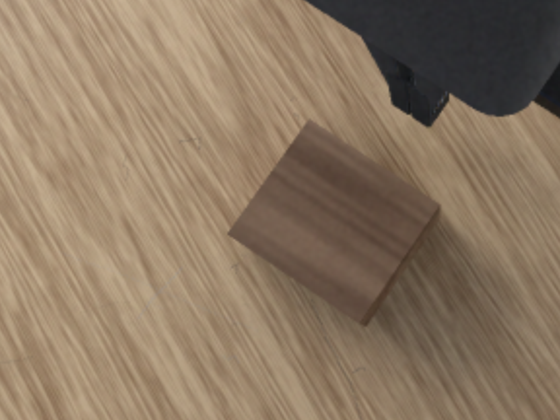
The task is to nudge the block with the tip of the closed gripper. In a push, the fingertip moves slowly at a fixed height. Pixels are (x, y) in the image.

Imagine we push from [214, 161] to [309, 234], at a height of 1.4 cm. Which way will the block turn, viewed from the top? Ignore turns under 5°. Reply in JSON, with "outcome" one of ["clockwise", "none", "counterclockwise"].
{"outcome": "counterclockwise"}

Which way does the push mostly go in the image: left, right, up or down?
right
